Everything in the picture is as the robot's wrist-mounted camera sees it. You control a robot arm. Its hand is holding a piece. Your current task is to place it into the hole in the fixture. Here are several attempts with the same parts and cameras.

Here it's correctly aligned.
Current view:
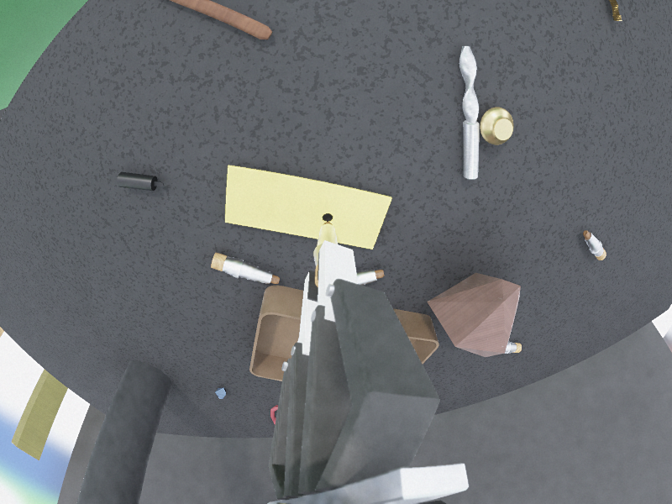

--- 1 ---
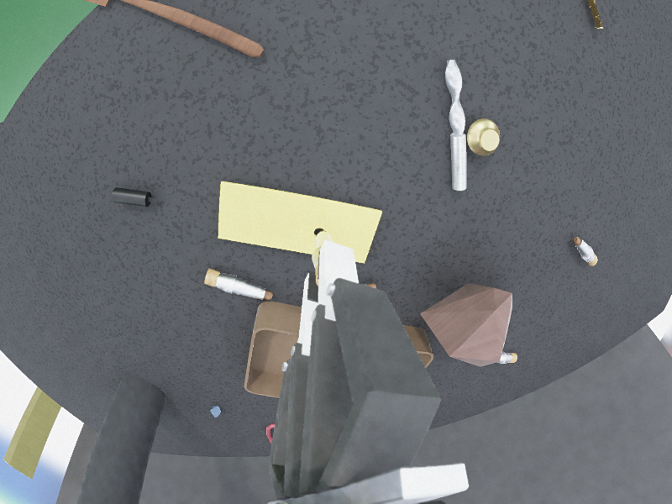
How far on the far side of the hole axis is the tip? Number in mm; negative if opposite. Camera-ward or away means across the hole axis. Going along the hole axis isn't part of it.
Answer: -2.6

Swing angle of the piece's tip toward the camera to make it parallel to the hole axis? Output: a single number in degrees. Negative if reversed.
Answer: +4

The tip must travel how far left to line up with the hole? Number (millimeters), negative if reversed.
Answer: +2.6
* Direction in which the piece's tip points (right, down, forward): [-0.06, -0.49, 0.87]

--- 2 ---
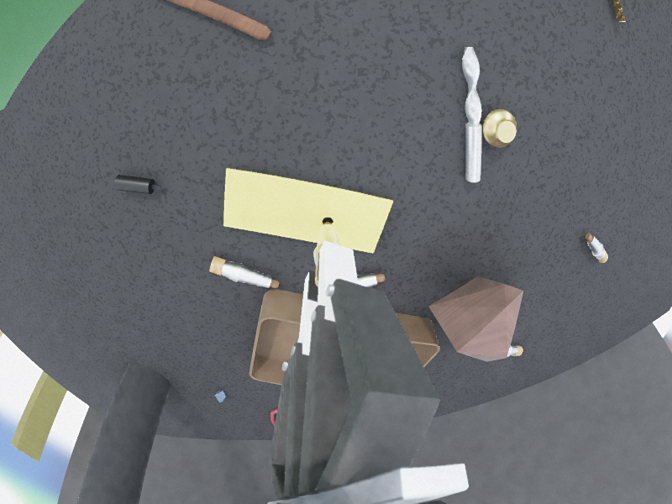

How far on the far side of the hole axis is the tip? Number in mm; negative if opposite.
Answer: -0.1

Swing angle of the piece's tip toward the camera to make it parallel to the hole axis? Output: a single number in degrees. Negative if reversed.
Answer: 0

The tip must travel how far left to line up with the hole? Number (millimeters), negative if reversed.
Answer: -0.3
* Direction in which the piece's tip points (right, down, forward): [0.00, -0.61, 0.79]

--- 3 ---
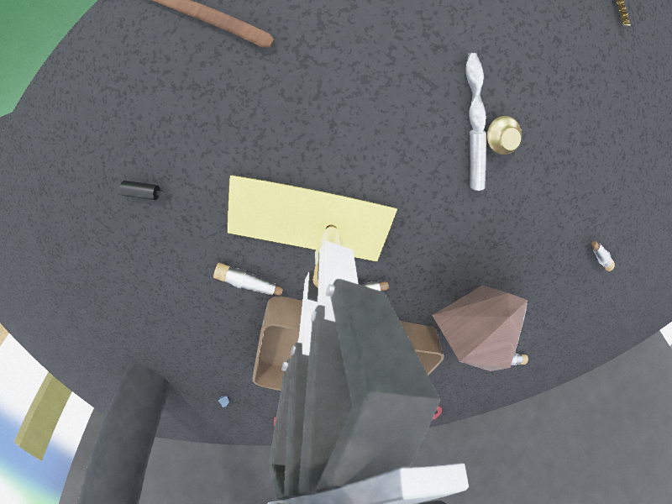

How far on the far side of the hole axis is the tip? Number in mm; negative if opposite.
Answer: -1.8

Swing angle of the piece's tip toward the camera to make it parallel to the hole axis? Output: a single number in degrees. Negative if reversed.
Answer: +2

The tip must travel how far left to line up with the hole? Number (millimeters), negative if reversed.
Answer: +0.6
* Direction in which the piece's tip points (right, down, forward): [0.08, -0.56, 0.83]

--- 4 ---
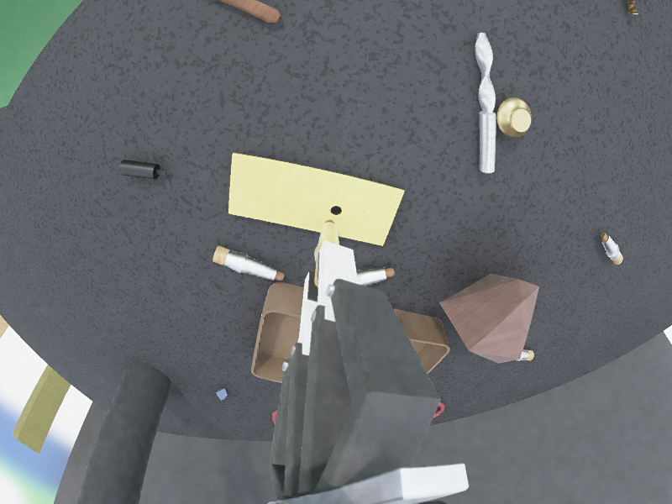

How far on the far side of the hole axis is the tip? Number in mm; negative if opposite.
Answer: +7.8

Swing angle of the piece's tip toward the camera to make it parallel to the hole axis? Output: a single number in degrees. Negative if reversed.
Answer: -3

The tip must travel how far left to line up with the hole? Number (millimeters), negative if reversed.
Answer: -3.7
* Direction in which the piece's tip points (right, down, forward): [0.04, -0.64, 0.77]

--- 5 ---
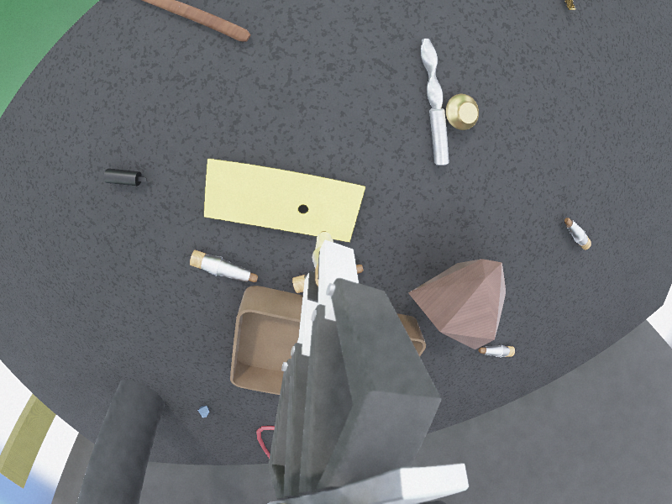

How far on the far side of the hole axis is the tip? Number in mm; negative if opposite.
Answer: +11.9

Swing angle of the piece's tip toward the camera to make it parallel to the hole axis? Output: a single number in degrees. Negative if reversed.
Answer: +1

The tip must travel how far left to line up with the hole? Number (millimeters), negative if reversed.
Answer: +14.2
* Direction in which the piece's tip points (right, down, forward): [-0.04, -0.49, 0.87]

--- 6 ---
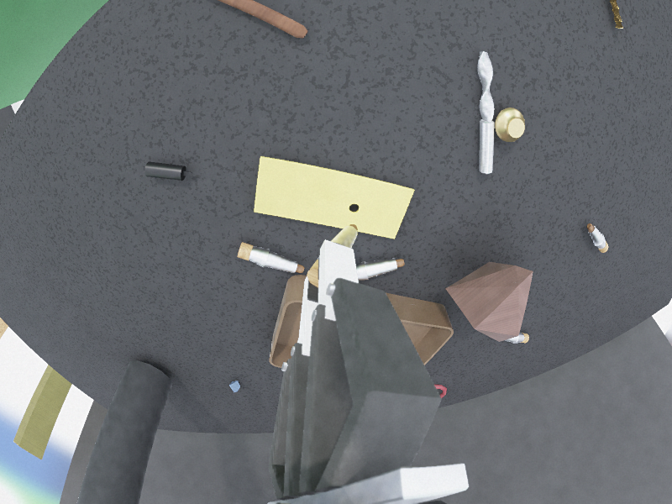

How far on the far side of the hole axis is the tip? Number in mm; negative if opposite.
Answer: 0.0

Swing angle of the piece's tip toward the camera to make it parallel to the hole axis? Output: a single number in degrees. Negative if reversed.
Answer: +5

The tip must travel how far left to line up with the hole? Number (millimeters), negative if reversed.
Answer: -2.1
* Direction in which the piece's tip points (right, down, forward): [0.40, -0.55, 0.73]

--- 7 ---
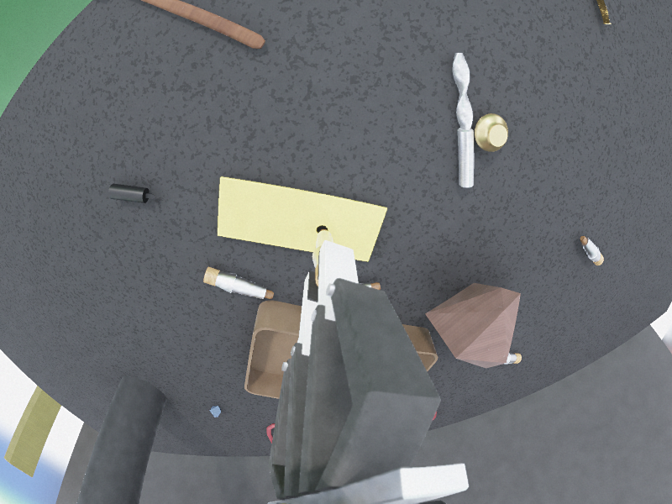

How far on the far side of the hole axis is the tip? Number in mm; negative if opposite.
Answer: +1.0

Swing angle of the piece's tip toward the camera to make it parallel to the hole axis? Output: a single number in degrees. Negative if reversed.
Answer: +3

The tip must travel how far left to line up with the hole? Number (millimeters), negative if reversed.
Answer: +1.3
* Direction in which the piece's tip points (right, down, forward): [-0.04, -0.51, 0.86]
